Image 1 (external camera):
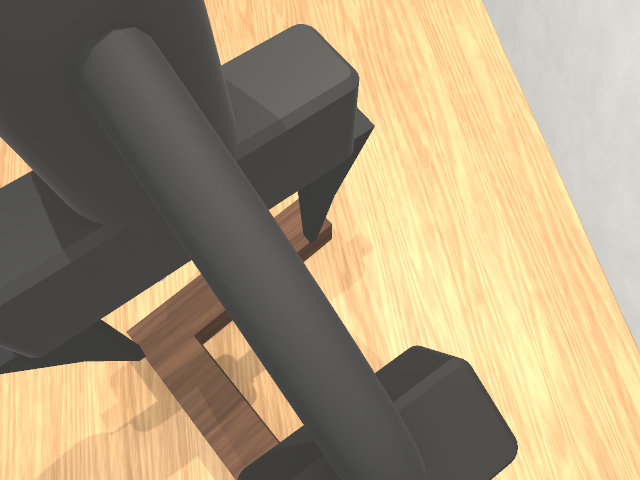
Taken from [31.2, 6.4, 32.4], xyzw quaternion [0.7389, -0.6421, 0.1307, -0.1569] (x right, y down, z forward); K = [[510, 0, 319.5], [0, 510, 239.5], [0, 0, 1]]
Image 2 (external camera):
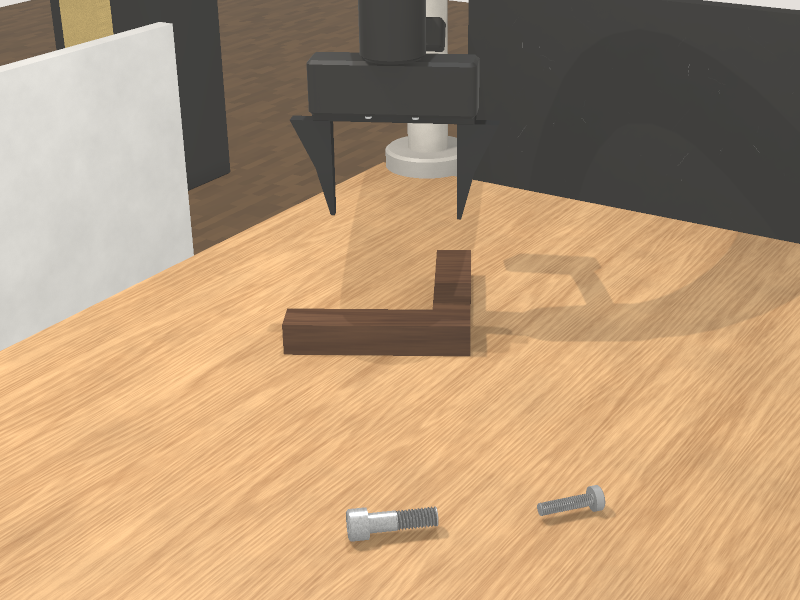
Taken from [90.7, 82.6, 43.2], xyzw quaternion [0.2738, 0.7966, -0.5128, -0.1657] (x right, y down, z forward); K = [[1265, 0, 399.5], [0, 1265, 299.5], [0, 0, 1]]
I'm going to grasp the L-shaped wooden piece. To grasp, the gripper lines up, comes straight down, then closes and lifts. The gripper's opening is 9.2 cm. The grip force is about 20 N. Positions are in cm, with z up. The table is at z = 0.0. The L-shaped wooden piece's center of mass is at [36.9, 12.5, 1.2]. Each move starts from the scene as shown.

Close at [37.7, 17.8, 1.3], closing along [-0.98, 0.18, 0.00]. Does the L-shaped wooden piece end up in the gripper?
No

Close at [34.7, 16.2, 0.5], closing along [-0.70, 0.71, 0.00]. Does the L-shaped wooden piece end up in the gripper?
Yes.

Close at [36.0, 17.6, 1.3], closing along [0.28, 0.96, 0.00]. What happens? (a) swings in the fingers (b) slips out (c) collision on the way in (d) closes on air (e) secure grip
c

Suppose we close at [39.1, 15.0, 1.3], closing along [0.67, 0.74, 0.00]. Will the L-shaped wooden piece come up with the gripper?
Yes

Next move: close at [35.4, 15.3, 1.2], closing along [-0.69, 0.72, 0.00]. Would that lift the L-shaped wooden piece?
Yes.

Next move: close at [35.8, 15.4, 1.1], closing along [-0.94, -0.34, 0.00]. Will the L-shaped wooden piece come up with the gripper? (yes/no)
no

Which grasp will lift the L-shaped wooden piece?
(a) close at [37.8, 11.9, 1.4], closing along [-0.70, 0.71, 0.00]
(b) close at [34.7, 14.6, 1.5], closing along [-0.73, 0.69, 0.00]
(b)

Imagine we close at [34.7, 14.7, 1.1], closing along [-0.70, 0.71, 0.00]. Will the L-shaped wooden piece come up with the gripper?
Yes

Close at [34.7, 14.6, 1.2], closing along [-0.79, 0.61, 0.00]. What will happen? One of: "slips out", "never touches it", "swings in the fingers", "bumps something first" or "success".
success
